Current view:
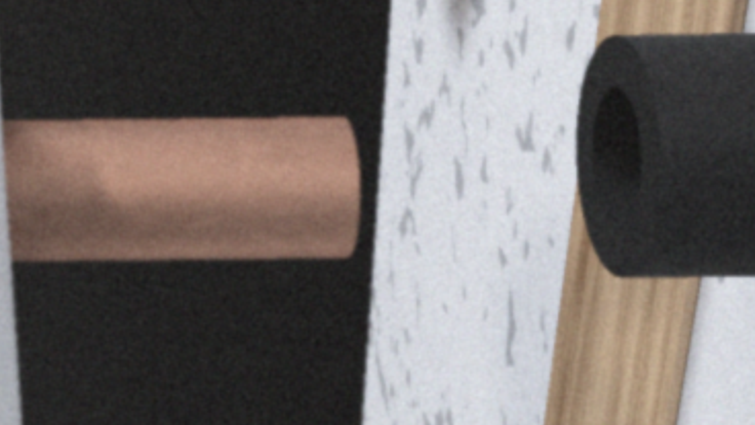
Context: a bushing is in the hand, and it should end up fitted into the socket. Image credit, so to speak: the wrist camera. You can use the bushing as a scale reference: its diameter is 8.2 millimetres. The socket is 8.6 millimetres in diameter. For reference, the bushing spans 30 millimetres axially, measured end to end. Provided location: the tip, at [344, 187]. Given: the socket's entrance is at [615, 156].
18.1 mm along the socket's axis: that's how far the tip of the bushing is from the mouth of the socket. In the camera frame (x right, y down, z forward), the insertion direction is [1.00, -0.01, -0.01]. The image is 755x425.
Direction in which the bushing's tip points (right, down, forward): [1.00, -0.01, -0.01]
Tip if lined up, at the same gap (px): [323, 160]
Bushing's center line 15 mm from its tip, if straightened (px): [90, 190]
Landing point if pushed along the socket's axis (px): [651, 183]
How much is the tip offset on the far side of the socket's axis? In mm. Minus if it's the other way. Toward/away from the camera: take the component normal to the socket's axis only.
-5.8
